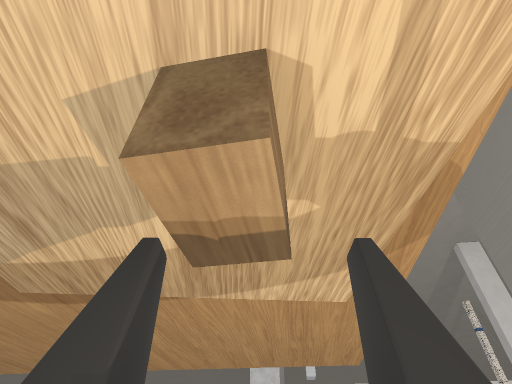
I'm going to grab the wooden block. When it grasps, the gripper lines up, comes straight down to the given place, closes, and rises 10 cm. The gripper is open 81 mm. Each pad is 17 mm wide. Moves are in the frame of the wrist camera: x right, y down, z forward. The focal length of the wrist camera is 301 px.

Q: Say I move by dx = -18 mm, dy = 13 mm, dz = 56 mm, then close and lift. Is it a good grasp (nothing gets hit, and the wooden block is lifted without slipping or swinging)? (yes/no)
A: no

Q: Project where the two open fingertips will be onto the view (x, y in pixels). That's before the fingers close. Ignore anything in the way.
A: (162, 251) and (293, 251)
